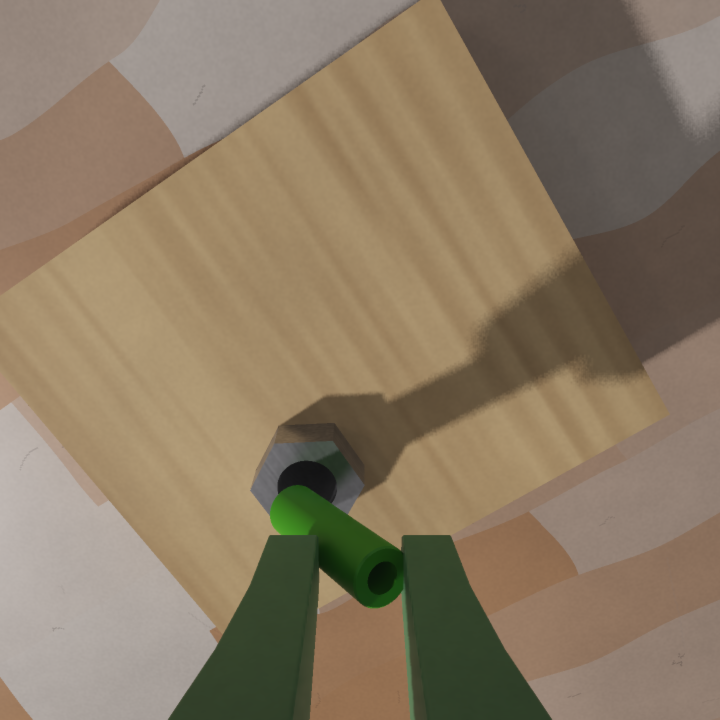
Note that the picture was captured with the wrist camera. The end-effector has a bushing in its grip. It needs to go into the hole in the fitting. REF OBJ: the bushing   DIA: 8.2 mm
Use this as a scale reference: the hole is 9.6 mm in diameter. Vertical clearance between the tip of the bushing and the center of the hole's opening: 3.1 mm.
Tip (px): [294, 510]
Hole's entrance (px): [307, 487]
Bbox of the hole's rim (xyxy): [277, 460, 337, 514]
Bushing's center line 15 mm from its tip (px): [339, 545]
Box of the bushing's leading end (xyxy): [269, 485, 317, 535]
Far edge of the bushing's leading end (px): [292, 535]
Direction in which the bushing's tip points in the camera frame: [-0.50, -0.14, 0.85]
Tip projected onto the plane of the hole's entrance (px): [295, 500]
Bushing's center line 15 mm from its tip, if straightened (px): [284, 566]

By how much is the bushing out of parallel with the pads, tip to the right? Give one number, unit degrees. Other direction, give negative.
-30

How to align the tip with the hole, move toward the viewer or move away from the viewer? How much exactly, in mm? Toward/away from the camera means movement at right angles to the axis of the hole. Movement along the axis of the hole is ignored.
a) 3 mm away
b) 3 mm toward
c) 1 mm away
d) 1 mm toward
b

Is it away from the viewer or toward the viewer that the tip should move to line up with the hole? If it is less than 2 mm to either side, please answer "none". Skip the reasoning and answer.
Toward

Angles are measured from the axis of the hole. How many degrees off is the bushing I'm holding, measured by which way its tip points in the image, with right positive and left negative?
-28°

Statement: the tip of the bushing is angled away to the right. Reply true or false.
false

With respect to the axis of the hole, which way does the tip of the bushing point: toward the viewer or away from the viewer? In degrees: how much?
14° away
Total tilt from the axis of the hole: 31°
